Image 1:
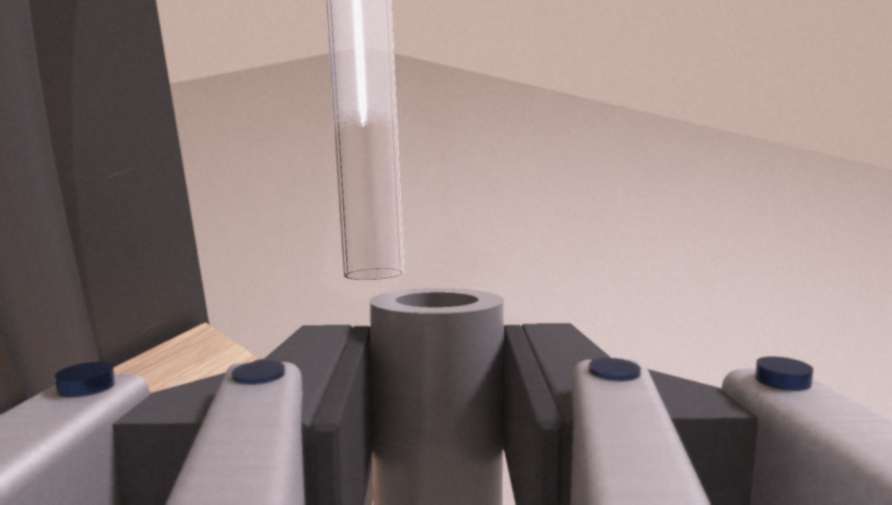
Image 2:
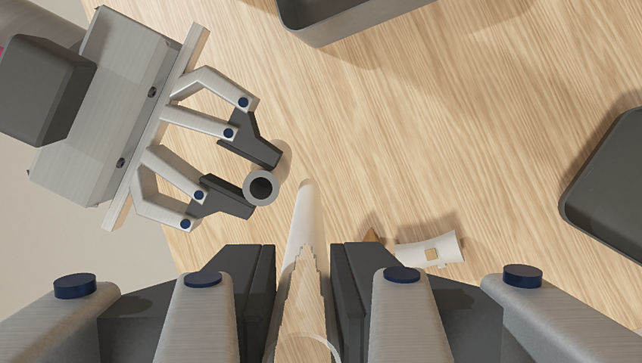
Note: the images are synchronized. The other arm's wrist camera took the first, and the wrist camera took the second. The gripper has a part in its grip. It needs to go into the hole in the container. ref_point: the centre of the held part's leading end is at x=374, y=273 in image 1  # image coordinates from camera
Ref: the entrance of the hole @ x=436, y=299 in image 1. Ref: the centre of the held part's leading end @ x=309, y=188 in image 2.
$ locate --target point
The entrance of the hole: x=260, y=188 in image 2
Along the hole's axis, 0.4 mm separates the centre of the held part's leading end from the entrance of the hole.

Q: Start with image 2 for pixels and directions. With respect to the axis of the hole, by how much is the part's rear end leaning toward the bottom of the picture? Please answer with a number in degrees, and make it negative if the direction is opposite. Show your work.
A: Tip at x=309, y=188
50 mm back along its center line: x=308, y=208
If it were straight, that would be at x=311, y=215
The difference has a component of 7.2 px toward the top of the picture
At about 2.86 px/mm, that's 7.2 / 2.86 = 2.5 mm
Its rear end leans asin(2.5 / 50) = 3° that way, so its tip points toward the bottom of the picture
=> -3
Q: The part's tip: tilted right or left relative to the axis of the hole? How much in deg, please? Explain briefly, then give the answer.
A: Tip at x=309, y=188
50 mm back along its center line: x=308, y=208
If it were straight, that would be at x=311, y=215
The difference has a component of 3.3 px left
At about 2.94 px/mm, that's 3.3 / 2.94 = 1.1 mm
Its rear end leans asin(1.1 / 50) = 1° that way, so its tip points right
=> 1° right
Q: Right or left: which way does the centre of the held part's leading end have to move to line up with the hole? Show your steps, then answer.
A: Tip at x=309, y=188, hole at x=260, y=188
Gap along the axis ≈ 0.4 mm
Pushed straight in, it lands at x=309, y=188
Its miss has a component of 48.1 px right
Scale that way ≈ 2.24 px/mm
Offset = 48.1 / 2.24 = 21.5 mm
=> Left
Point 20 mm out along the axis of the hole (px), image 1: x=436, y=134
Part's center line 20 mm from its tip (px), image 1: x=366, y=141
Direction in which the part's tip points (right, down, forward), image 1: [0.04, 0.99, 0.16]
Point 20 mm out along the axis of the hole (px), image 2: x=256, y=197
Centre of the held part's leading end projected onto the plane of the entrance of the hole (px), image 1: x=374, y=276
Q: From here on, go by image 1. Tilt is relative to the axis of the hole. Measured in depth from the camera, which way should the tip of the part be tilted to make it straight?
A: Toward the camera
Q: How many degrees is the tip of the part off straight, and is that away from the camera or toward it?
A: 2°, away from the camera
